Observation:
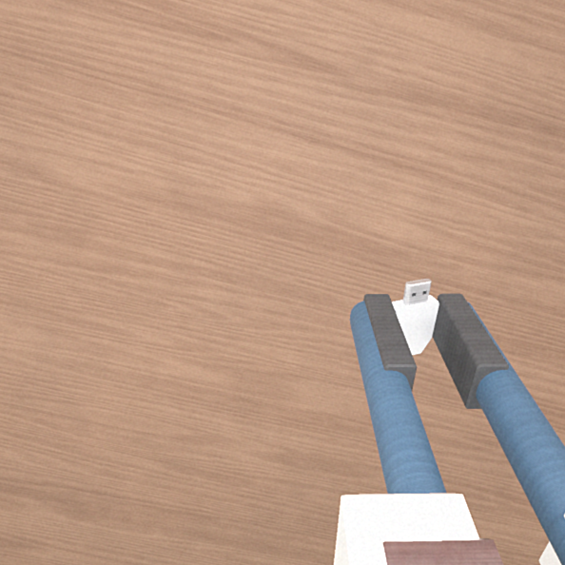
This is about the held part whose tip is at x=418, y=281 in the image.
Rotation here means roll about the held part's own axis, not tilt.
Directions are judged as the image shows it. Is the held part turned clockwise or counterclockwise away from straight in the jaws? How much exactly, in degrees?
18° counterclockwise
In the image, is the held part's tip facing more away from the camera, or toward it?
toward
